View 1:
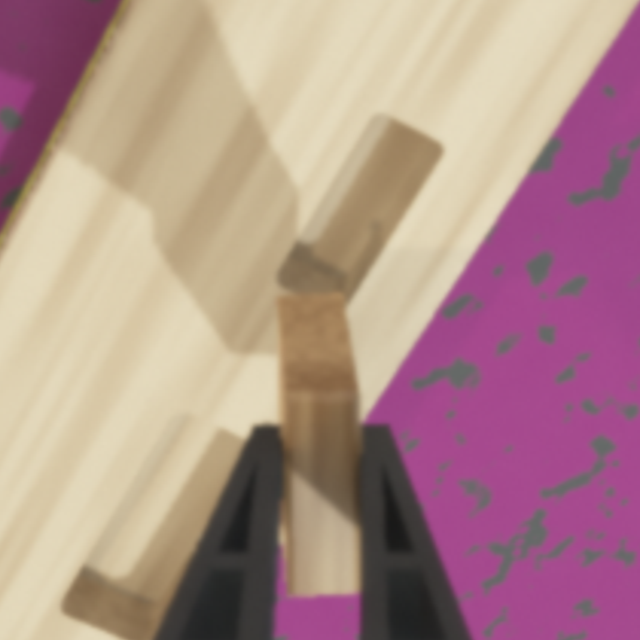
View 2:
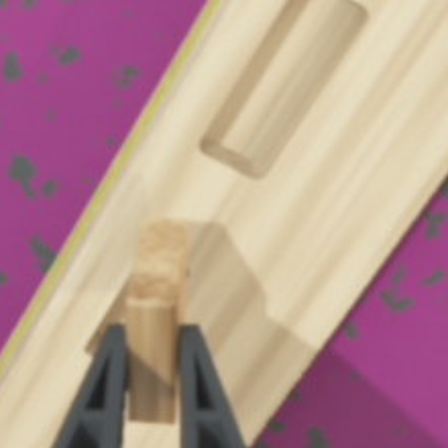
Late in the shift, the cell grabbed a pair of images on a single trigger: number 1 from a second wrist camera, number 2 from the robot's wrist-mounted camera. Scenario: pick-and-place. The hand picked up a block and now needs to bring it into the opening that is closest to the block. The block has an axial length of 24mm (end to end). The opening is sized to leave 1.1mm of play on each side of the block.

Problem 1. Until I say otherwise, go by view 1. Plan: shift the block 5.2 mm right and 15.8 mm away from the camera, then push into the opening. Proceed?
No. That move goes the wrong way. Swing the block's back end 4 deg left and 4 deg away from the camera, pivoting on its leading end. Twist it 29 deg clockwise, as seen from its back end. Shift the block 5.2 mm right and 15.8 mm towards the camera. Then slide it straight in.
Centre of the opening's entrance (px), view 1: [358, 215]
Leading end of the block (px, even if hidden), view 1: [310, 385]
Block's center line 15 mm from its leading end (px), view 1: [317, 452]
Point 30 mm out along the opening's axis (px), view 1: [359, 345]
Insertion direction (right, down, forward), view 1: [-0.02, -0.40, 0.92]
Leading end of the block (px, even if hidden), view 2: [164, 275]
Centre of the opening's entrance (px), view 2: [136, 311]
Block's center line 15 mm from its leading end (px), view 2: [156, 329]
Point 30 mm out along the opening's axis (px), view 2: [129, 413]
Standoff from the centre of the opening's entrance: 12.7 mm
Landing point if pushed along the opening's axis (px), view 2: [165, 239]
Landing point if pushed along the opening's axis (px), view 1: [312, 329]

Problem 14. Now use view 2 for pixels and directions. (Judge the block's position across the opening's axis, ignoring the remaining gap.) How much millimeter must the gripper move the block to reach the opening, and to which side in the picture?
4.9 mm to the left

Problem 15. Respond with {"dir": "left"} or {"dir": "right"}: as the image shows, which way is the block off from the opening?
{"dir": "right"}

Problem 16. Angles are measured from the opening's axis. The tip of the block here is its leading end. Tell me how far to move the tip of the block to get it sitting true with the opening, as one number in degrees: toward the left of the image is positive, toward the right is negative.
4°

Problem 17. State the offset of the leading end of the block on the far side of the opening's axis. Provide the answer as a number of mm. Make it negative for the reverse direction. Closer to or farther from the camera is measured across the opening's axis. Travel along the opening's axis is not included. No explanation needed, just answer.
-15.9

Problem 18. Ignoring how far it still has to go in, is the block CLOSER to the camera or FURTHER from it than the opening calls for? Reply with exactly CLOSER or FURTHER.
CLOSER
